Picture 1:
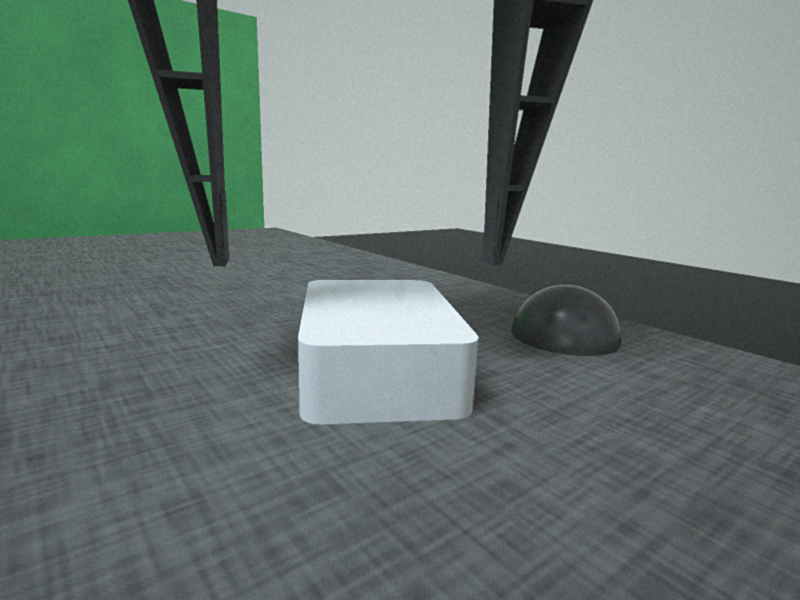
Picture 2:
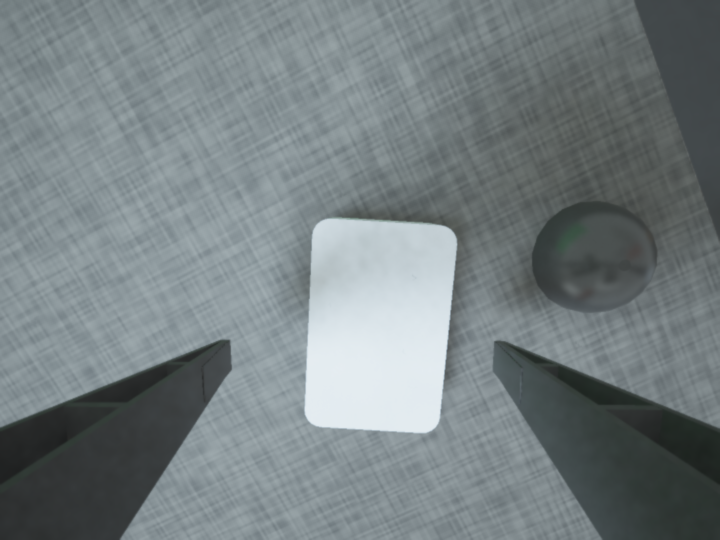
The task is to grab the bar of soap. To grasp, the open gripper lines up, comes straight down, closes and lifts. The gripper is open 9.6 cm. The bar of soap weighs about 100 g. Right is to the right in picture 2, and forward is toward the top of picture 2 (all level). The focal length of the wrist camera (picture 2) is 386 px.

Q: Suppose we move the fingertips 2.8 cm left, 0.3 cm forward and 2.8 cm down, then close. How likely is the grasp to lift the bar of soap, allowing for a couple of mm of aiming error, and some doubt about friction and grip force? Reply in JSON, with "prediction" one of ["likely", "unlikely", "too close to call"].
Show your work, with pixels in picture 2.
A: Open fingertips: [189, 323] and [407, 324]
Their height above the table: 1.5 cm
Way in: a finger hits the bar of soap at [412, 318].
Answer: {"prediction": "unlikely"}

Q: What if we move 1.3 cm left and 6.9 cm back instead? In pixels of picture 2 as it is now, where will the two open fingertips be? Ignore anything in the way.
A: [207, 520] and [450, 521]

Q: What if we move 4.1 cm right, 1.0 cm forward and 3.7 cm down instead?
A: [346, 304] and [557, 305]
